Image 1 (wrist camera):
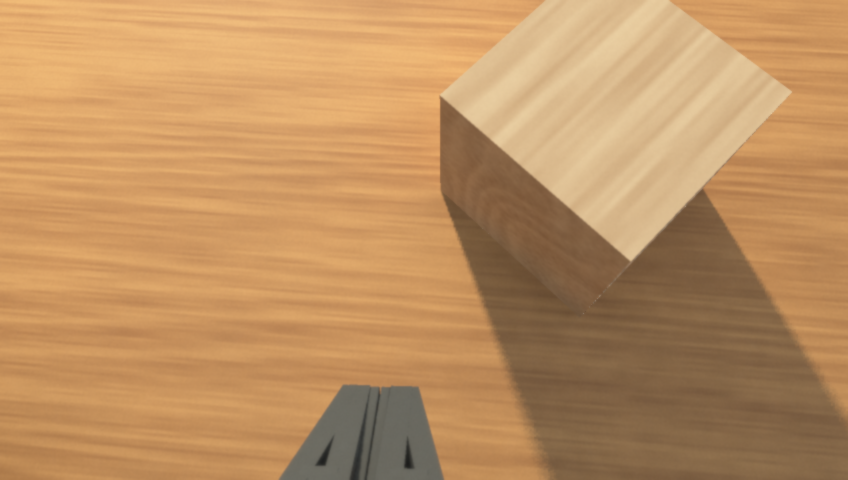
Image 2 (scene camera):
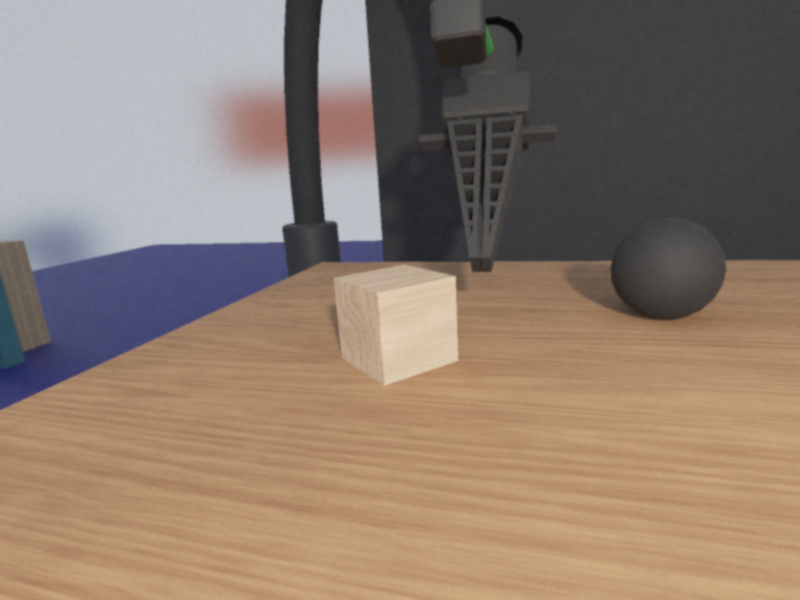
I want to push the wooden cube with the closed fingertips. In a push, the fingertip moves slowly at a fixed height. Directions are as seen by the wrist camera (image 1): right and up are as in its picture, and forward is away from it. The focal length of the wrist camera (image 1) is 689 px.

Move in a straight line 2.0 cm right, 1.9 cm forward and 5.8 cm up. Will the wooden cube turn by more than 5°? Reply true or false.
true

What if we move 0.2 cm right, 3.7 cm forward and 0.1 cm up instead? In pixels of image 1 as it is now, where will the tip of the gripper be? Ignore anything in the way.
[399, 378]

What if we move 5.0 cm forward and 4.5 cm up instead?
[394, 181]

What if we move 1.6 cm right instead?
[476, 429]

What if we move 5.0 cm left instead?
[77, 429]
